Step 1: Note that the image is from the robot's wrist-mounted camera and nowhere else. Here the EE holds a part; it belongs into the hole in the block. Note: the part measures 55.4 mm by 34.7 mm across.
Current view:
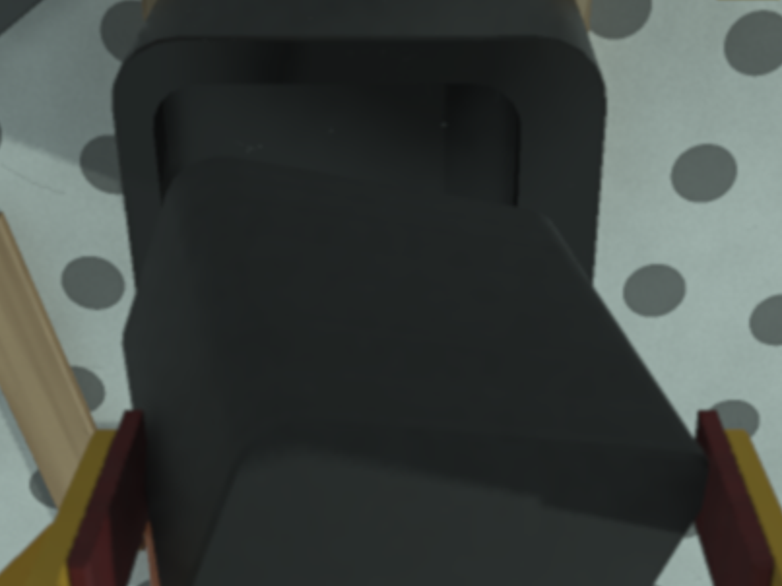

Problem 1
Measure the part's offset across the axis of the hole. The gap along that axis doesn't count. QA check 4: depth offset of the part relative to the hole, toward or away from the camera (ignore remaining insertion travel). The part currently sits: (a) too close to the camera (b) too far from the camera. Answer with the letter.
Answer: a

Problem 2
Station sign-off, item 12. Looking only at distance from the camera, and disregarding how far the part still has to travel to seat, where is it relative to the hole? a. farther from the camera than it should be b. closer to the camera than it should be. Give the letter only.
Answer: b

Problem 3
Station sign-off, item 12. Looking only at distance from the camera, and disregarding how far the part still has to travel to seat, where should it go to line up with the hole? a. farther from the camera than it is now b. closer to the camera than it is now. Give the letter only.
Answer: a

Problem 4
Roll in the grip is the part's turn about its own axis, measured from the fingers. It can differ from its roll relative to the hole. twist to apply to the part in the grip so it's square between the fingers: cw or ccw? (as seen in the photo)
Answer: ccw

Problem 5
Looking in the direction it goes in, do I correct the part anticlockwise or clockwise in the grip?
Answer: anticlockwise

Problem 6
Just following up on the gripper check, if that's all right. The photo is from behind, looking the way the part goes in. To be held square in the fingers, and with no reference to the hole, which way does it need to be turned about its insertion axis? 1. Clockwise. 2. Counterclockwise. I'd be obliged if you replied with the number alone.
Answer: 2

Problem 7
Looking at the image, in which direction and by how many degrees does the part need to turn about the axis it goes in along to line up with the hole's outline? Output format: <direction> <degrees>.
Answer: counterclockwise 20.6

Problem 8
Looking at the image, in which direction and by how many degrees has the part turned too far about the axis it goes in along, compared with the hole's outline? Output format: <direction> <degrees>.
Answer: clockwise 20.6

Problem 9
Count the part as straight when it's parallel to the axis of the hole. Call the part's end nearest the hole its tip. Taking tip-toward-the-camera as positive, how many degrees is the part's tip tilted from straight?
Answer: 4.3 degrees

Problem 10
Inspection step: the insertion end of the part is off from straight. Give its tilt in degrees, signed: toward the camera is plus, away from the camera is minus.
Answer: 4.3°

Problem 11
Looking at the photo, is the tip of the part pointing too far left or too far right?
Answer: It's pointing too far left.

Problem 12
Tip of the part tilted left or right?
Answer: Left

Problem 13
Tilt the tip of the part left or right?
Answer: Right

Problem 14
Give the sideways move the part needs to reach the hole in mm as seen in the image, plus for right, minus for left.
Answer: -2.3 mm

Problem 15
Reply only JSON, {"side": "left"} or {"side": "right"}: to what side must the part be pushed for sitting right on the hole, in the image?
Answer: {"side": "left"}

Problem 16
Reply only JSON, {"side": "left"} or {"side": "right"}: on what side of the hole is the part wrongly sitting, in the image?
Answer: {"side": "right"}
